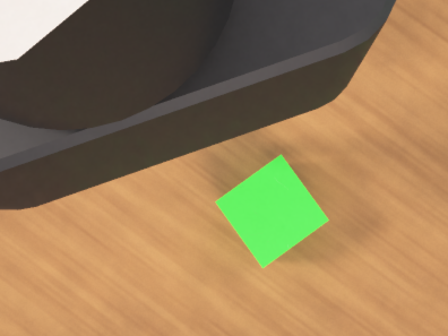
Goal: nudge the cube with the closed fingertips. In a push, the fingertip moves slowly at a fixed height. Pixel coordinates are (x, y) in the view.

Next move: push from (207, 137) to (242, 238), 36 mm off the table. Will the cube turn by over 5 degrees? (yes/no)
yes
